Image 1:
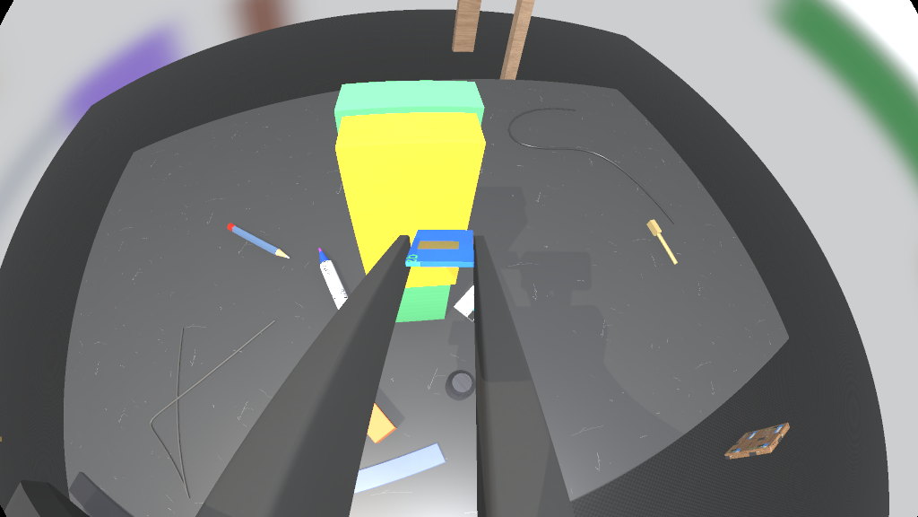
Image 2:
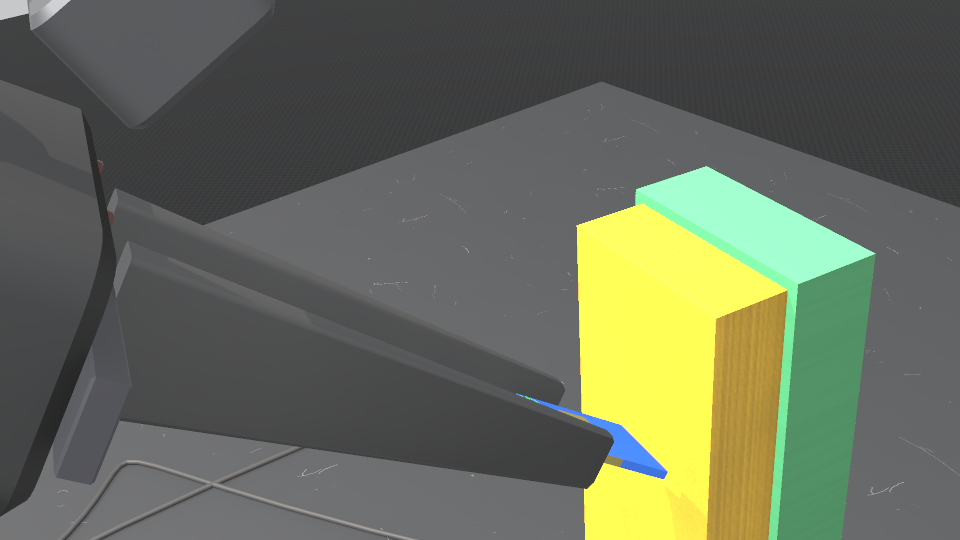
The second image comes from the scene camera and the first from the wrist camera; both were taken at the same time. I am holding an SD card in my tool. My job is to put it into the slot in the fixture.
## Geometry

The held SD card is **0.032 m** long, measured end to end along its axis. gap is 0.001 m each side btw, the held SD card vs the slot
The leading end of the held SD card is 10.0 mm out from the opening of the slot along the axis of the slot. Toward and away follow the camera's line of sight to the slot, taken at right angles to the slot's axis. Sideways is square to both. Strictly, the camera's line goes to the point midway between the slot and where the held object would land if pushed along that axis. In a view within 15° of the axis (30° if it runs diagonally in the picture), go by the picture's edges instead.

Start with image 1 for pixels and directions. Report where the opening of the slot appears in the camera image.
(419, 236)

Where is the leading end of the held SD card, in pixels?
(445, 231)

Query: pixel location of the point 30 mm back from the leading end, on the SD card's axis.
(439, 262)

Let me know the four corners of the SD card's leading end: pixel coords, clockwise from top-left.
(417, 229), (472, 229), (472, 234), (418, 234)

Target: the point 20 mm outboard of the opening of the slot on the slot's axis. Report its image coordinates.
(422, 271)

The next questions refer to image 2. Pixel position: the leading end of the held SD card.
(642, 451)

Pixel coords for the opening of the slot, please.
(648, 465)

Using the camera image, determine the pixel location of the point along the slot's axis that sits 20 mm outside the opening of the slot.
(584, 493)

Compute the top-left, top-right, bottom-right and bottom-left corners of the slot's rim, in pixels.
(619, 433), (680, 486), (680, 499), (619, 445)

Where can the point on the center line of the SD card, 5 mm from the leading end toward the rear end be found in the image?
(626, 446)

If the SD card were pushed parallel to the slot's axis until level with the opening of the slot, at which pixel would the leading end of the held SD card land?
(675, 436)

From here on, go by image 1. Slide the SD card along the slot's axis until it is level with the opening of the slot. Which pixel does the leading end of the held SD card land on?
(442, 214)

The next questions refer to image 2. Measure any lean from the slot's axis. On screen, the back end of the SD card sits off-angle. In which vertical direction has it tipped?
Up

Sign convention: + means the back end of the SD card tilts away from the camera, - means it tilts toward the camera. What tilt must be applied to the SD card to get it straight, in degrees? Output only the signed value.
+16

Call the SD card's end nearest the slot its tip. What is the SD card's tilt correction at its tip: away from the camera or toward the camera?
The tip needs 16° toward the camera.

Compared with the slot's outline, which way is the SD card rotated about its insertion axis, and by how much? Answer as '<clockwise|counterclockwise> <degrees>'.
counterclockwise 4

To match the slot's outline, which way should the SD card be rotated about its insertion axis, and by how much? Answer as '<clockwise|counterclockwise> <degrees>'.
clockwise 4

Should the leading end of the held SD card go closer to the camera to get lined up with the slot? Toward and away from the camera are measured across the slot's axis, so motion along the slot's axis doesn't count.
No

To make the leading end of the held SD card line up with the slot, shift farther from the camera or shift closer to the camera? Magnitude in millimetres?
Farther, 18.9 mm

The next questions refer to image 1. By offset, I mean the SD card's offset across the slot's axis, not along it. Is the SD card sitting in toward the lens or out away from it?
in
